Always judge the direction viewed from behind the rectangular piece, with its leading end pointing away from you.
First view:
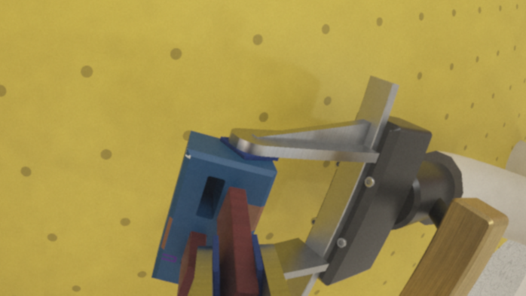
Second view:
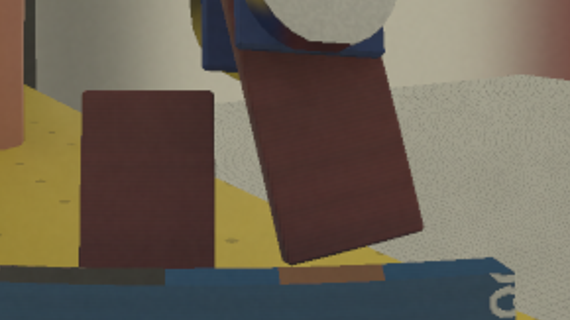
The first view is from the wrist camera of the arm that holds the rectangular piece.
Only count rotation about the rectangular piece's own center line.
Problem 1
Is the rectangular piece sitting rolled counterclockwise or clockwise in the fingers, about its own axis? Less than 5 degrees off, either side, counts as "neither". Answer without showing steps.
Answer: clockwise
